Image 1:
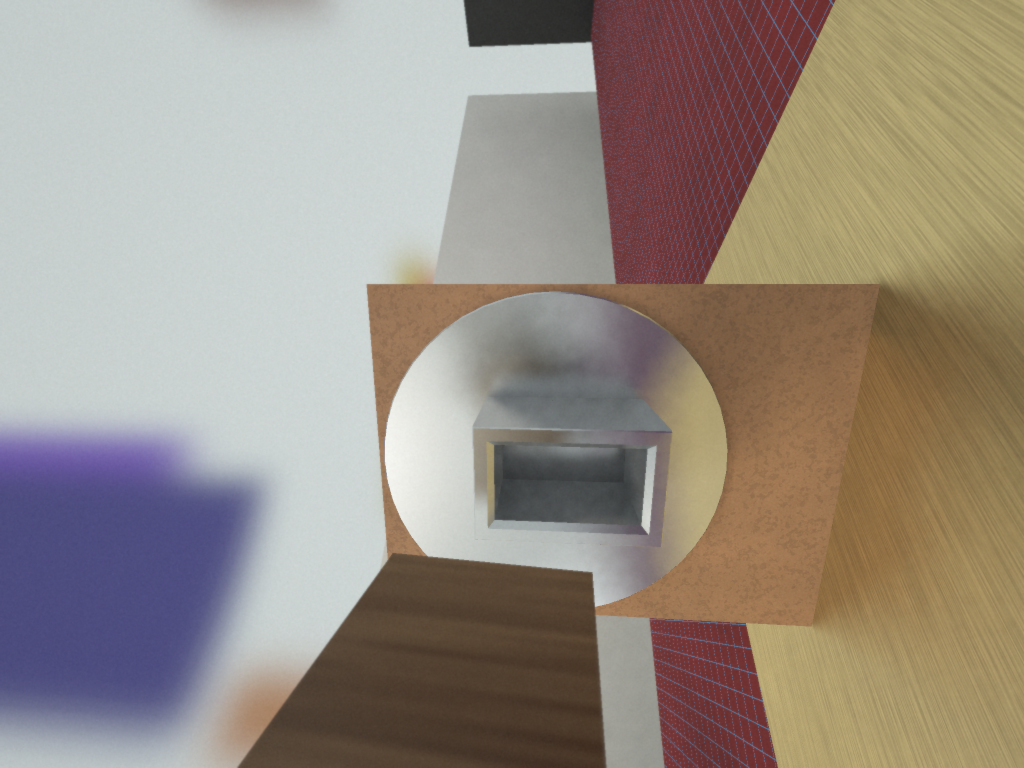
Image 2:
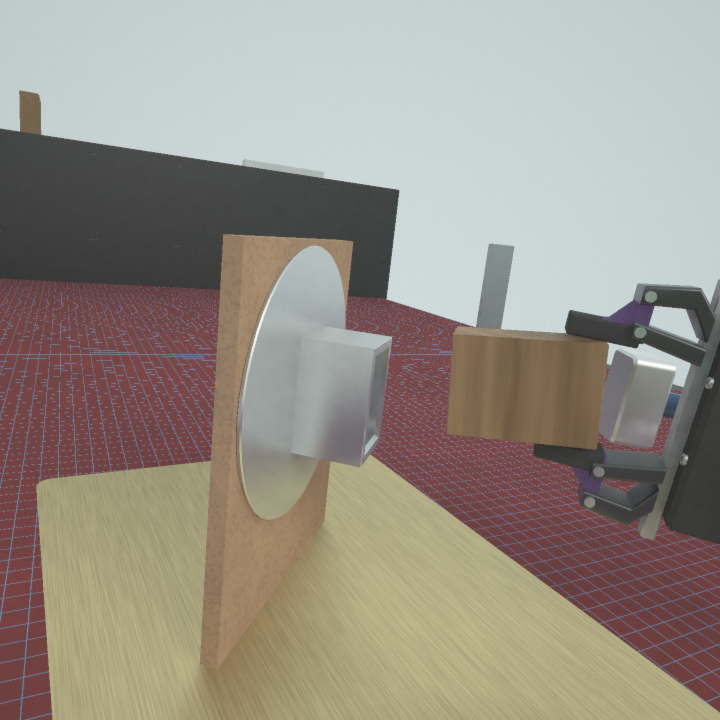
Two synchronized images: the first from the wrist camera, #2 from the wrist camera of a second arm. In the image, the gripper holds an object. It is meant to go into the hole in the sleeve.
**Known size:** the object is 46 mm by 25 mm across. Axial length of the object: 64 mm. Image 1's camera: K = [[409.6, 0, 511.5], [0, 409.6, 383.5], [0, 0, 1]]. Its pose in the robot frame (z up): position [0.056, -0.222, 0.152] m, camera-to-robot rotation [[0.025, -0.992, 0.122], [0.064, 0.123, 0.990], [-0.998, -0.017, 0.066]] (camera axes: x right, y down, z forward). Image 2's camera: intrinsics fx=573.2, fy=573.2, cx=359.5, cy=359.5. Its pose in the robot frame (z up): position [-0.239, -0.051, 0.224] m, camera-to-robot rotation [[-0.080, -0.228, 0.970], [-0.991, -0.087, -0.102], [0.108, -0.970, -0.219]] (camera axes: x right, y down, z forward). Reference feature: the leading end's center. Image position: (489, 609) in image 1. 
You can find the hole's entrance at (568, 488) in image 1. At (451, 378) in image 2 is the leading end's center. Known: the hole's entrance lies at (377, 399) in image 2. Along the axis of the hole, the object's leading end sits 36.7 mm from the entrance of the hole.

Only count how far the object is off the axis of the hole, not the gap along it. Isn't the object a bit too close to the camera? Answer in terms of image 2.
Yes
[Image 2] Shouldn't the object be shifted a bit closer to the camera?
No
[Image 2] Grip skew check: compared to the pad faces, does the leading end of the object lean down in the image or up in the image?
down
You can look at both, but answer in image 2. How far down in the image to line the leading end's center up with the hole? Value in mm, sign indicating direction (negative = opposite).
+16.4
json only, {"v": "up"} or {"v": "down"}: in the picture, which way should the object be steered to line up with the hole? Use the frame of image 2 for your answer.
{"v": "down"}
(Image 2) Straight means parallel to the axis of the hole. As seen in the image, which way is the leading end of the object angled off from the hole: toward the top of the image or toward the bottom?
bottom
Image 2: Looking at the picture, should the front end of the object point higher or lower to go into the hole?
higher
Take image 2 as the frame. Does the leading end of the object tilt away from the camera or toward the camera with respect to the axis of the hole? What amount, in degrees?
toward, 1°
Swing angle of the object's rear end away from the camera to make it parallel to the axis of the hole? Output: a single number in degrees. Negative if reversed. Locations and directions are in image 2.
-1
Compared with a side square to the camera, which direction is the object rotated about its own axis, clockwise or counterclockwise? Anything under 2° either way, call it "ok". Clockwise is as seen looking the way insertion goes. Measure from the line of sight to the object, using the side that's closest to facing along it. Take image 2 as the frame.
counterclockwise
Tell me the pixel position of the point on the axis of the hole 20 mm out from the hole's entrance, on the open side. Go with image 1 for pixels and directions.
(573, 524)
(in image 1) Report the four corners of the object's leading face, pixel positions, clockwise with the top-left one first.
(393, 552), (592, 571), (587, 668), (398, 643)
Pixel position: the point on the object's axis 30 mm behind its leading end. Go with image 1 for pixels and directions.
(452, 744)
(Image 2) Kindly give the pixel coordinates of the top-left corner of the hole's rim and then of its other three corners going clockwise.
(376, 359), (388, 350), (378, 435), (365, 451)
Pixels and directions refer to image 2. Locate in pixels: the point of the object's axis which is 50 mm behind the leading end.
(564, 388)
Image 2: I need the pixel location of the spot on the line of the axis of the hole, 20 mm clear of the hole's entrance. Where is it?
(415, 406)
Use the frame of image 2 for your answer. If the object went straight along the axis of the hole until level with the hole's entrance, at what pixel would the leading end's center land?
(376, 365)
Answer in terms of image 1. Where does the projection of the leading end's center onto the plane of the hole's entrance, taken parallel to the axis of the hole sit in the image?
(503, 522)
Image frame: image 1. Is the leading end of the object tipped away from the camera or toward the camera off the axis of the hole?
away
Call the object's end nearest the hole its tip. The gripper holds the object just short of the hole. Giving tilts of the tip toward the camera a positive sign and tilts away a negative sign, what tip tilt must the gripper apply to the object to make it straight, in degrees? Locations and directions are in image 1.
+2°
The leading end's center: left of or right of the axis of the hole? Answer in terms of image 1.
left
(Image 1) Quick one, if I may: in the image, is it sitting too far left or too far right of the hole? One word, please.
left
